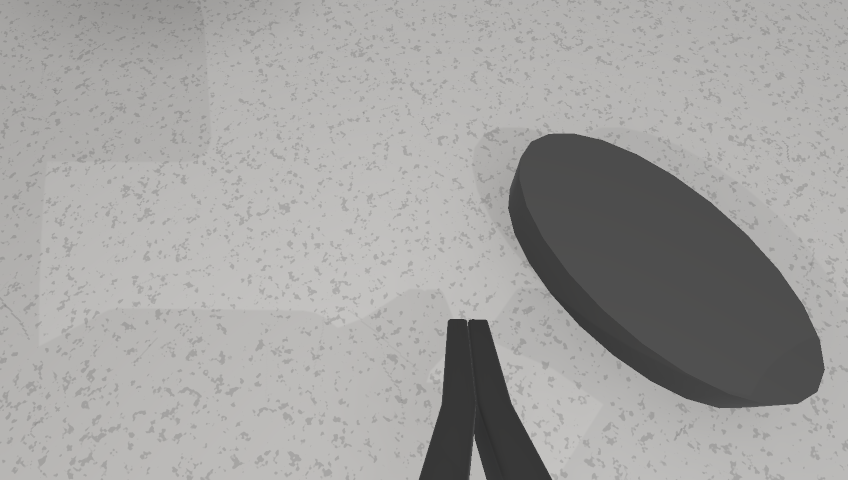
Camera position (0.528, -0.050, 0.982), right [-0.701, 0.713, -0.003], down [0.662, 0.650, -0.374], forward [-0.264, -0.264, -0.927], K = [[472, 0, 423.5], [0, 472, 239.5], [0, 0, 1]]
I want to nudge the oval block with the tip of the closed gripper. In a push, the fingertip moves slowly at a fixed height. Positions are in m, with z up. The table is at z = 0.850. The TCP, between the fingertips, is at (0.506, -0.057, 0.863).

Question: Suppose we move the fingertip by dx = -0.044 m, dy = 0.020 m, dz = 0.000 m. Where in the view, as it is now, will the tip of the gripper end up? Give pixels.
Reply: (635, 271)

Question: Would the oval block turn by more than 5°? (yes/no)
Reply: no
